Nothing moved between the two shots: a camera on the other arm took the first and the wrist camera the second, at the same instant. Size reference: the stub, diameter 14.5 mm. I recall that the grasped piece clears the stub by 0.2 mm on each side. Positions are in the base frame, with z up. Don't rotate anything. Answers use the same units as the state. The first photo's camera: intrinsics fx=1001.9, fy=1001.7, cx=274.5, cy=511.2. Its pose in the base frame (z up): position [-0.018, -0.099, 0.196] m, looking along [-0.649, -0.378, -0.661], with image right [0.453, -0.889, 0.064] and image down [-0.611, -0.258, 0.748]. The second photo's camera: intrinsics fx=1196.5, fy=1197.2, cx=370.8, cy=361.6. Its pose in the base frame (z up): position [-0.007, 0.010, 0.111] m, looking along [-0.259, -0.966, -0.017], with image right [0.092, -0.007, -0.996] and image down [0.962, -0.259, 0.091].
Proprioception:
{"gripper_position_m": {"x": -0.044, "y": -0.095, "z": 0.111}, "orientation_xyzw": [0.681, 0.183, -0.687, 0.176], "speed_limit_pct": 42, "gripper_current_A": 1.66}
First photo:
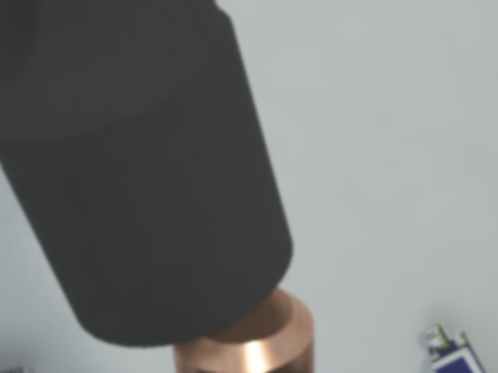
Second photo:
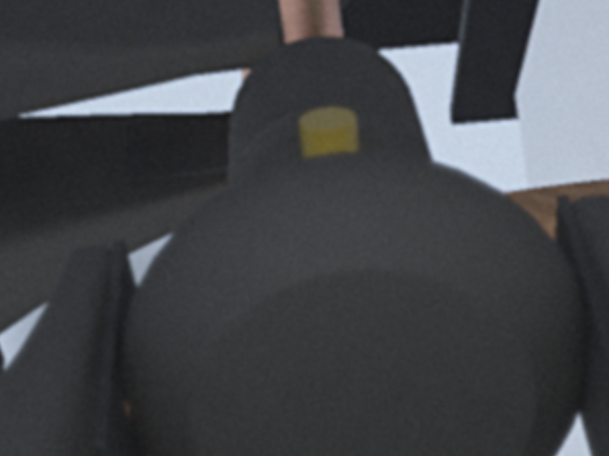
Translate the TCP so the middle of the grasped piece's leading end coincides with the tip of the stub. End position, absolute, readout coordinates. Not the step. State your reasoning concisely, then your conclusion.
Now at {"x": -0.044, "y": -0.095, "z": 0.111}
Move by {"x": 0.001, "y": -0.006, "z": 0.003}
x: -0.044 + 0.001 = -0.043
y: -0.095 - 0.006 = -0.101
z: 0.111 + 0.003 = 0.114
=> {"x": -0.043, "y": -0.101, "z": 0.114}
